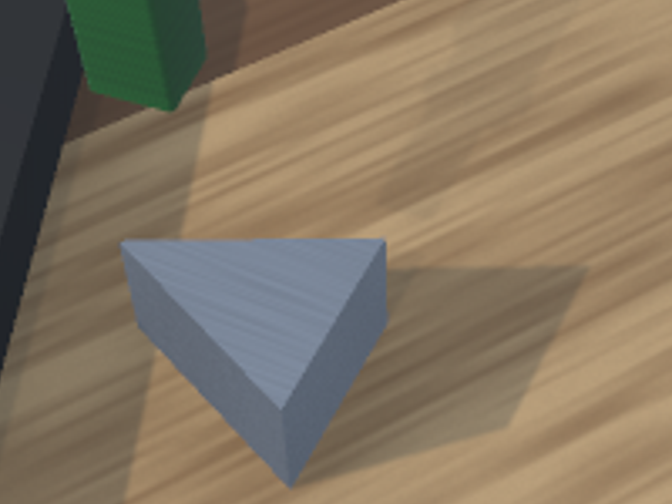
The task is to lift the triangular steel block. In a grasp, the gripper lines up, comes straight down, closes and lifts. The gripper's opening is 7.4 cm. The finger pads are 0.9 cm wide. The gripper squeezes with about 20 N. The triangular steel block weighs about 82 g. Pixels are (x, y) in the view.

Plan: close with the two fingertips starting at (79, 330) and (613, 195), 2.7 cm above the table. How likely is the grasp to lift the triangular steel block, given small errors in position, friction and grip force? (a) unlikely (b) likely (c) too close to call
a
